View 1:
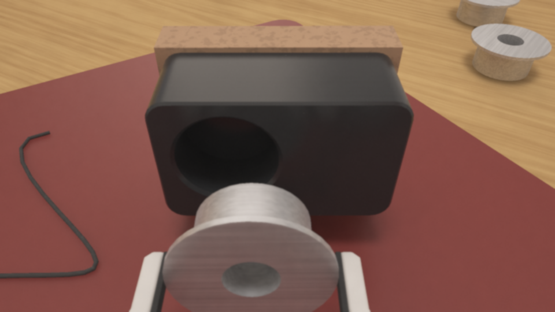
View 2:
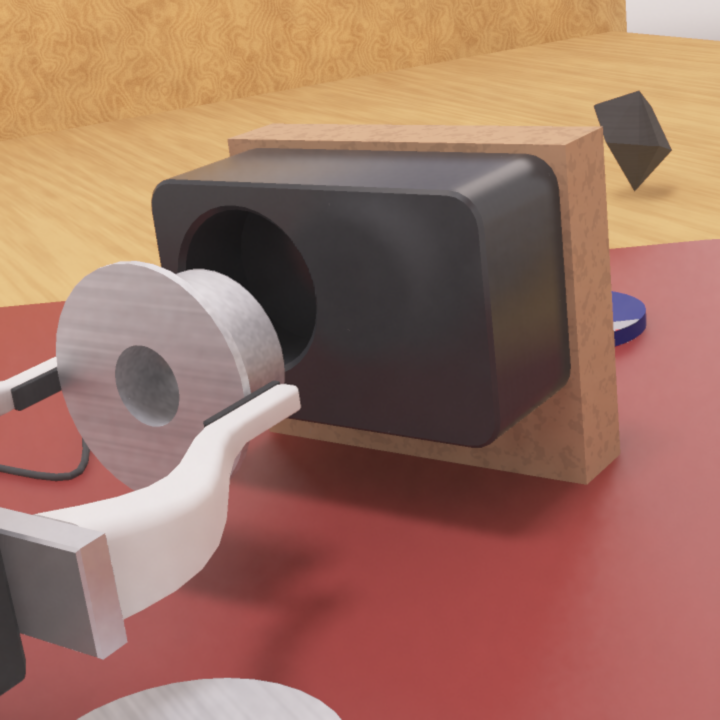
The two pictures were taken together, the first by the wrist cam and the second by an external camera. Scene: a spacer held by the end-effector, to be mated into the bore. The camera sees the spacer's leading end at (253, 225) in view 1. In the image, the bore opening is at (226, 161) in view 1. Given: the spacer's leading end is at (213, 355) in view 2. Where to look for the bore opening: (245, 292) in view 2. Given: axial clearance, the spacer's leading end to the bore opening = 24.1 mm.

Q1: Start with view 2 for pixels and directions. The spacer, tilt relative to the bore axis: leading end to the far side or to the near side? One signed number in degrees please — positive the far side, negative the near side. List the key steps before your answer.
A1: Leading end at (213, 355)
20 mm back along its center line: (148, 385)
If it were straight, that would be at (148, 389)
The difference has a component of 1.6 px to the near side
At about 3.39 px/mm, that's 1.6 / 3.39 = 0.5 mm
Its back end leans asin(0.5 / 20) = 1° that way, so its leading end points to the far side
Answer: +1
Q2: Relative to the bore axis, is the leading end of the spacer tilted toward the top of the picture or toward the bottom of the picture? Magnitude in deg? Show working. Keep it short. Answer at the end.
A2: Leading end at (213, 355)
20 mm back along its center line: (148, 385)
If it were straight, that would be at (148, 389)
The difference has a component of 3.3 px toward the top of the picture
At about 5.11 px/mm, that's 3.3 / 5.11 = 0.6 mm
Its back end leans asin(0.6 / 20) = 2° that way, so its leading end points toward the bottom of the picture
Answer: 2° down
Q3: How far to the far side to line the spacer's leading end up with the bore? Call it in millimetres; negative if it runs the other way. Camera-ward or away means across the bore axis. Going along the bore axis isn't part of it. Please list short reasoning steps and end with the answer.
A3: View 2: leading end at (213, 355), bore at (245, 292)
View 1: leading end at (253, 225), bore at (226, 161)
Let g be the gap along the axis, d the offset away from view 2's camera, and s the offset downward in view 2
s ≈ 9.1 mm
In view 2 it looks 11.6 mm out along the axis: 0.69 g + 0.72 d - 0.02 s = 11.6
In view 1 it looks 10.7 mm across the axis (right is positive): -0.83 d + 0.56 s = 10.7
Solving: g = 24.1 mm, d = -6.8 mm
Answer: +6.8
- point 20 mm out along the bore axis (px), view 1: (221, 204)
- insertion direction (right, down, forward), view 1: [0.00, -0.67, 0.75]
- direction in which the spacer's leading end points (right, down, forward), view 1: [-0.01, -0.64, 0.77]
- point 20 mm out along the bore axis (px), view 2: (186, 320)
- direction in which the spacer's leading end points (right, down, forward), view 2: [0.56, -0.30, 0.78]
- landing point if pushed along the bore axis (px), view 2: (284, 318)
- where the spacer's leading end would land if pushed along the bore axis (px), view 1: (255, 172)
